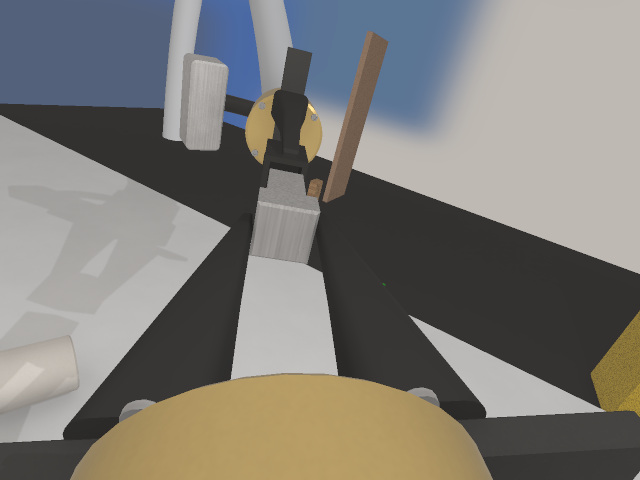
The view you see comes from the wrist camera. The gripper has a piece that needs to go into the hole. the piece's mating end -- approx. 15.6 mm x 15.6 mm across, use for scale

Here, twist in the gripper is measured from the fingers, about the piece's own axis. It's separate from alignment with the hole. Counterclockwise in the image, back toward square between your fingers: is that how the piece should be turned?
Yes
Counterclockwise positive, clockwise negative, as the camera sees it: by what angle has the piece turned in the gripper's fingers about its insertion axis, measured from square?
-11°
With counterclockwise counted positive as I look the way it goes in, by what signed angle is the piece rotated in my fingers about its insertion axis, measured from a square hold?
-11°
